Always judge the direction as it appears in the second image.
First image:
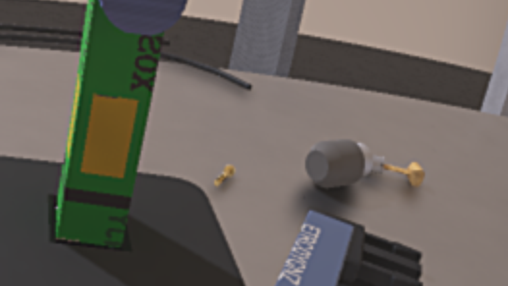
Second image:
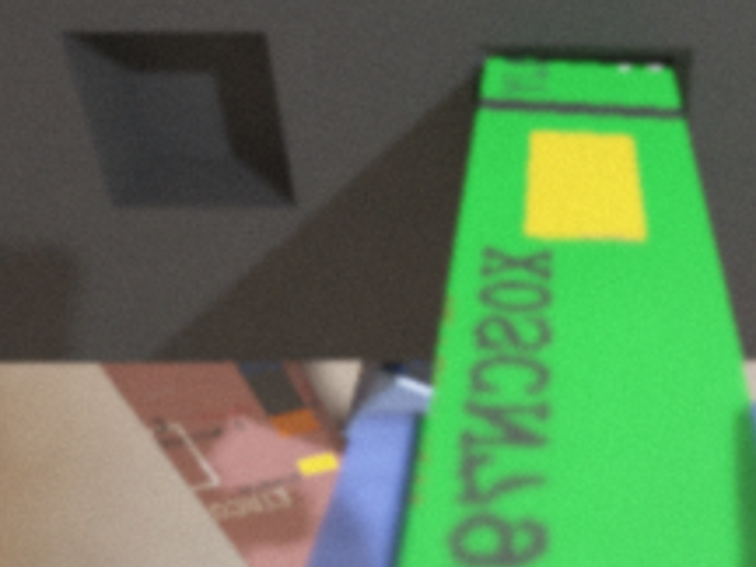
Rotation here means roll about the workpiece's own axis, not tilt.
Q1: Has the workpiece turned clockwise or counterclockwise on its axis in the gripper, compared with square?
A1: clockwise
